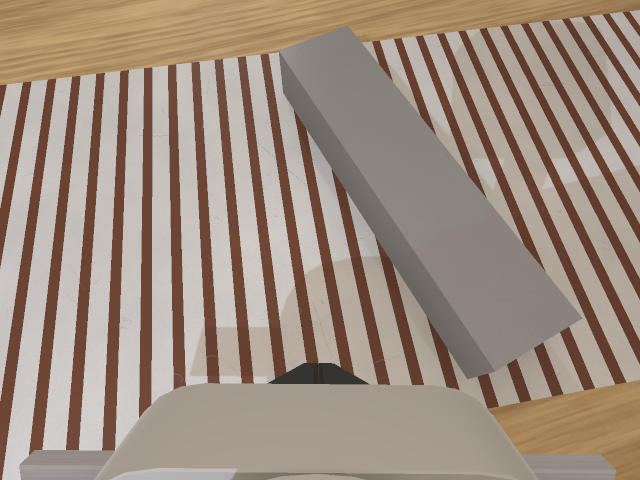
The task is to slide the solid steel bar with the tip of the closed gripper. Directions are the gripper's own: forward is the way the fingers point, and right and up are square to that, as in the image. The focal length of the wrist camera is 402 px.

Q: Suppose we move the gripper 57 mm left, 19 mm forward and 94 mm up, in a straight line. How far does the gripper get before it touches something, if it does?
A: All the way

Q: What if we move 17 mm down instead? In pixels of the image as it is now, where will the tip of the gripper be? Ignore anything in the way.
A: (318, 416)
